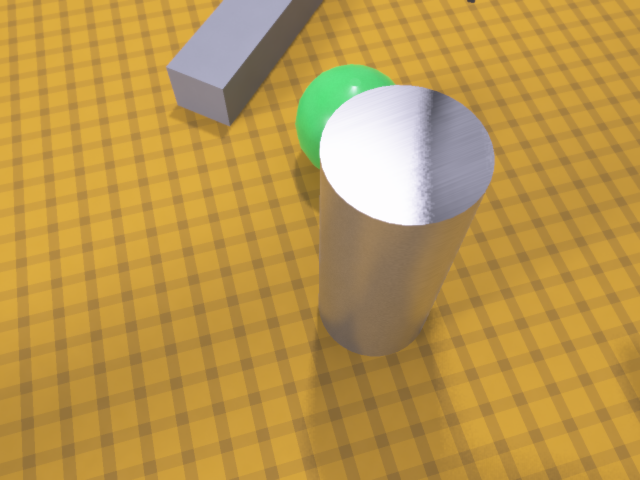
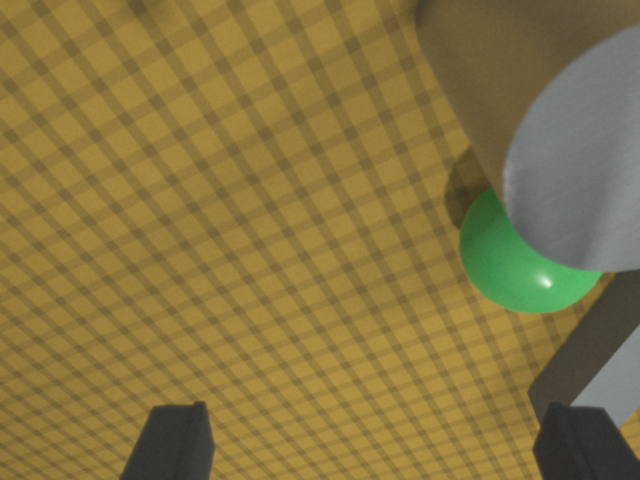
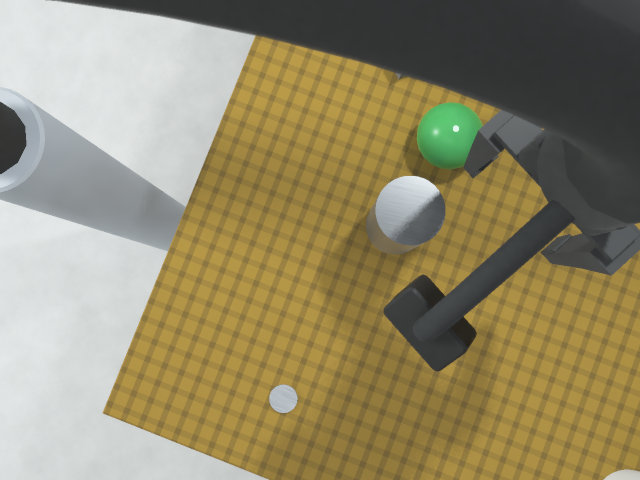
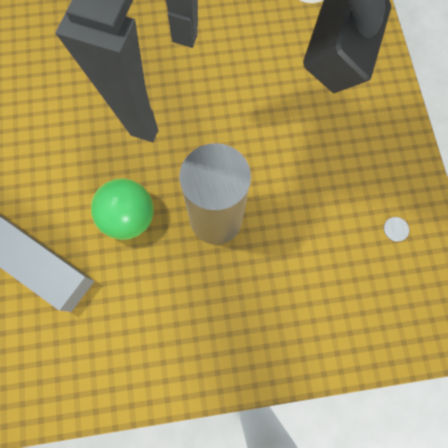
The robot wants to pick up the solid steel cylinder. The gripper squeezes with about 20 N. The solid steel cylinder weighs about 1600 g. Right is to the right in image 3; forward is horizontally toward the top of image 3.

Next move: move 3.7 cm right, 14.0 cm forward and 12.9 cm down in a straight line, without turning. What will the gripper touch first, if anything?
The solid steel cylinder
